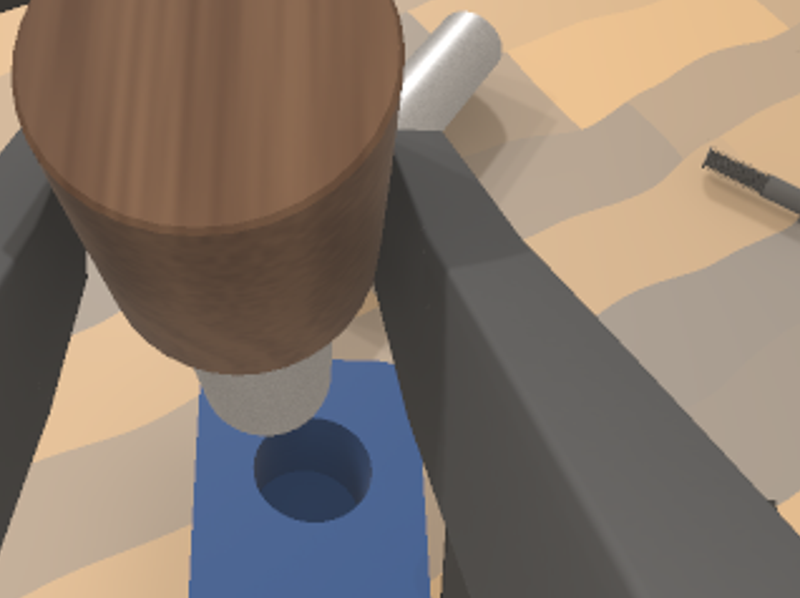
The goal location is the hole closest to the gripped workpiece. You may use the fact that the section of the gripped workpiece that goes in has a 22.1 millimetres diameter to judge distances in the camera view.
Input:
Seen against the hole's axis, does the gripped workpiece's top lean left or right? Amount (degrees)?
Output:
left, 3 degrees
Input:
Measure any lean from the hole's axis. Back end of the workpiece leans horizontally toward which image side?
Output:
Left
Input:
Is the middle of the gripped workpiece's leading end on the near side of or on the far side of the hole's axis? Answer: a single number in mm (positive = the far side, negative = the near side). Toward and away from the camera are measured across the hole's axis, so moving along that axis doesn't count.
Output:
-5
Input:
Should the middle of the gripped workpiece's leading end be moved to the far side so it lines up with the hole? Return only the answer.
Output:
yes
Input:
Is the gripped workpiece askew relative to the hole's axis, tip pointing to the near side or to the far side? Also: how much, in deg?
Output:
far side, 18 degrees
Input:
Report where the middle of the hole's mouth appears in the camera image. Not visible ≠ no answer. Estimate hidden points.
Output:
[312, 468]
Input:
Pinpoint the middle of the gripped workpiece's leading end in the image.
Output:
[266, 372]
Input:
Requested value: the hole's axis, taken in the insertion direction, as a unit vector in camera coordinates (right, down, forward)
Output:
[-0.07, 0.66, 0.75]
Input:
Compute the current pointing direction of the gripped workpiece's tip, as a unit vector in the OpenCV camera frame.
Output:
[0.00, 0.39, 0.92]
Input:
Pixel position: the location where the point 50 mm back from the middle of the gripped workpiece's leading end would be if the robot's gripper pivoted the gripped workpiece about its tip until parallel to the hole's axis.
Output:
[279, 174]
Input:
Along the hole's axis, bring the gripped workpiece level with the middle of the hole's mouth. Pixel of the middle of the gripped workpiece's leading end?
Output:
[259, 485]
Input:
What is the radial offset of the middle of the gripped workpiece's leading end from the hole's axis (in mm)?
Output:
12 mm
